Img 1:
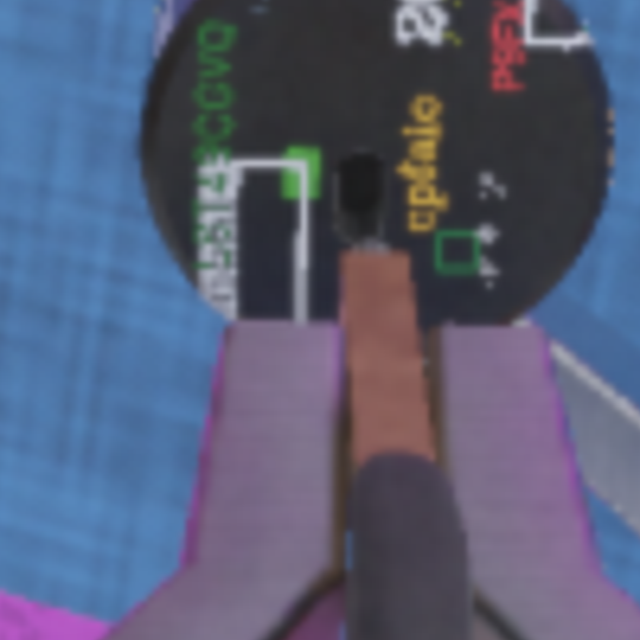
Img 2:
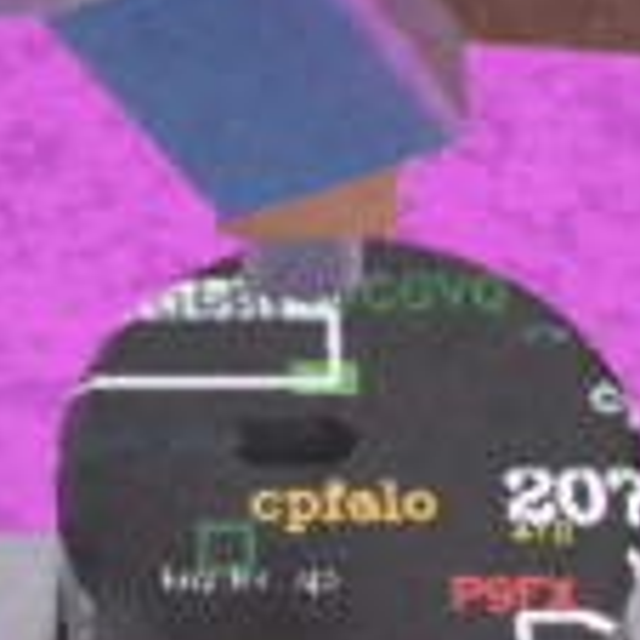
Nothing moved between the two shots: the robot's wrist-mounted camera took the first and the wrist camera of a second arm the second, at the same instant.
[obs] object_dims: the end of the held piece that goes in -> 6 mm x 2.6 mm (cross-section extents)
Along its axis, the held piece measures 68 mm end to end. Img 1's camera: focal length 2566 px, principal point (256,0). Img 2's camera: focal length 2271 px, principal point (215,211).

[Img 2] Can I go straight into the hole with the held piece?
Yes. It's lined up and straight, so push it straight in.
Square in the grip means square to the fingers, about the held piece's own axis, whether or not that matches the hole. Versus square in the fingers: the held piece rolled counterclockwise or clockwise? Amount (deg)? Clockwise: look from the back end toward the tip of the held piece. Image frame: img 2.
0°
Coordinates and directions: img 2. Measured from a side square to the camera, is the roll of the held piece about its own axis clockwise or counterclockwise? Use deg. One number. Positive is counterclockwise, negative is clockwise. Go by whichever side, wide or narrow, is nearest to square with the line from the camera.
3
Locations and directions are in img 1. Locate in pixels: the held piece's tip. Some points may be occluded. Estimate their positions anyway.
(369,280)
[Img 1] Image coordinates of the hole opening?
(359,198)
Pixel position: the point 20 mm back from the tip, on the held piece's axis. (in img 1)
(382,420)
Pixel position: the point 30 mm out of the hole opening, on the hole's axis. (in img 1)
(377,387)
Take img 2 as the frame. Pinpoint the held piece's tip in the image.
(300,279)
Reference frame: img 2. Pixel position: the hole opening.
(294,438)
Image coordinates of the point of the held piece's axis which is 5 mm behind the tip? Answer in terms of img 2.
(303,214)
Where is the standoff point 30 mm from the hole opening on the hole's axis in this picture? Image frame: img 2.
(312,57)
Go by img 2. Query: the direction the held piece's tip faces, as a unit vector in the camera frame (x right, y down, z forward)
[0.00, 0.65, 0.76]
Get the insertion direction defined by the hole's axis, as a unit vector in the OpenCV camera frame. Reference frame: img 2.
[0.00, 0.64, 0.76]
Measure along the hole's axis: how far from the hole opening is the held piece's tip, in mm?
14.2 mm
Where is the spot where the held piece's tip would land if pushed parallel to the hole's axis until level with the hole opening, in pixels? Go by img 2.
(292,440)
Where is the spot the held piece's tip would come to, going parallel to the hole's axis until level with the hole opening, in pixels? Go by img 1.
(361,199)
